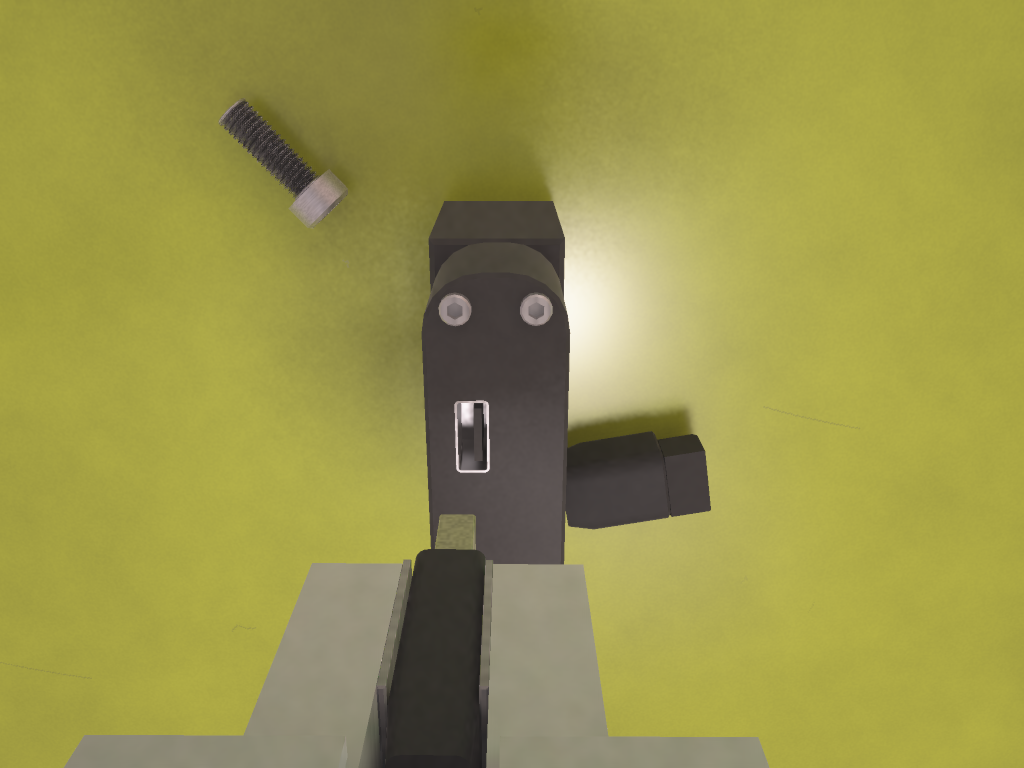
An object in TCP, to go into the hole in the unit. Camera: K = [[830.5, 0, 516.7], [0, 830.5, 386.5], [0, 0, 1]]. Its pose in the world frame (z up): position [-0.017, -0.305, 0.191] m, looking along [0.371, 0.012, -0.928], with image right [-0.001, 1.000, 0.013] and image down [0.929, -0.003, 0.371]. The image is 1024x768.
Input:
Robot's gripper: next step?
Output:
Shift the object 0.9 mm towards the camera. Then slide it straight in.
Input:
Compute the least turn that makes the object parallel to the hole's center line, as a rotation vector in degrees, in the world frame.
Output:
[0, 1, 0]
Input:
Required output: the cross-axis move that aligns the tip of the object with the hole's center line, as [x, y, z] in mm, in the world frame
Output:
[-0.9, 0.6, 0.0]
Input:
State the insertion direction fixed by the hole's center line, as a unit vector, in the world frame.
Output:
[0.00, 0.00, -1.00]
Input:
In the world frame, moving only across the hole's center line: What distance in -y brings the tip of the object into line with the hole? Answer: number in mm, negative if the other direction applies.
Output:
-0.6
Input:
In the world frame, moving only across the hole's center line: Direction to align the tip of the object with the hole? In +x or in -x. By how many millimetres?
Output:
-x, 0.9 mm
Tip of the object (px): (458, 554)
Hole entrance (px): (472, 437)
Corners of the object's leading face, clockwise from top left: (439, 513), (475, 513), (476, 593), (441, 593)
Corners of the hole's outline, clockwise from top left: (456, 402), (486, 402), (487, 470), (458, 470)
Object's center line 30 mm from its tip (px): (439, 728)
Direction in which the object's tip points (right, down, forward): [-0.01, -0.36, 0.93]
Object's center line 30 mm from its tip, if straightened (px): (441, 730)
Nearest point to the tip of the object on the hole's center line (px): (462, 548)
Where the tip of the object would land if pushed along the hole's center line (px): (469, 441)
